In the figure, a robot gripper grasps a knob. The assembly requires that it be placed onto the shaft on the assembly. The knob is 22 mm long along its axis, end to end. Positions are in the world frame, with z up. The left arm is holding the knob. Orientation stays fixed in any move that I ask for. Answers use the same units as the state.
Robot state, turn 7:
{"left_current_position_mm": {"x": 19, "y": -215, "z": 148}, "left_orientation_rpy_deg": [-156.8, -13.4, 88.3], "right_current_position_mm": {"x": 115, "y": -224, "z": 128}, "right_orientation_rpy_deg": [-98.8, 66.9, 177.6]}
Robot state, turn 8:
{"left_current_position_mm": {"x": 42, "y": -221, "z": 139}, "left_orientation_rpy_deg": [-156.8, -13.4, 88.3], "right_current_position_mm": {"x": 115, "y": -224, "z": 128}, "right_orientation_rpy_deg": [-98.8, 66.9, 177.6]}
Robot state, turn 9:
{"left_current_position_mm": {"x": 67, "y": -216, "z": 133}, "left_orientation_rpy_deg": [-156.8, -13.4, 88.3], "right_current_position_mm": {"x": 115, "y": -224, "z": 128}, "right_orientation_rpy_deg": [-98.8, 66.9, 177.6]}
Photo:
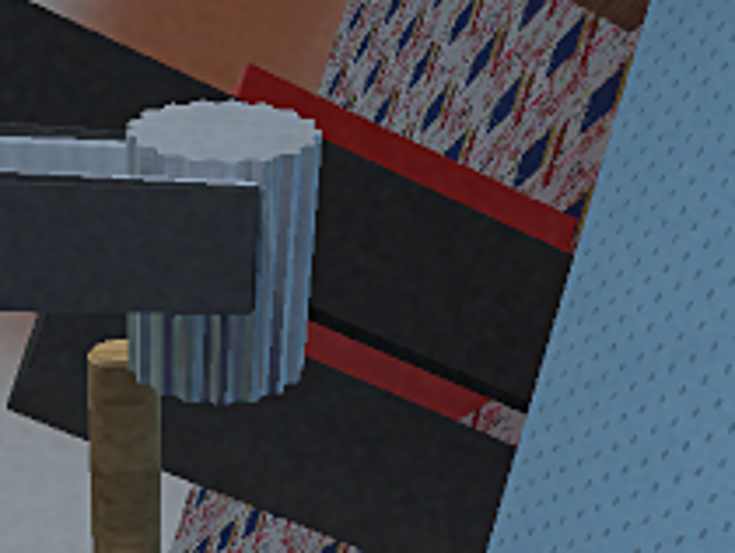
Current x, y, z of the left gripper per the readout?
{"x": 67, "y": -216, "z": 133}
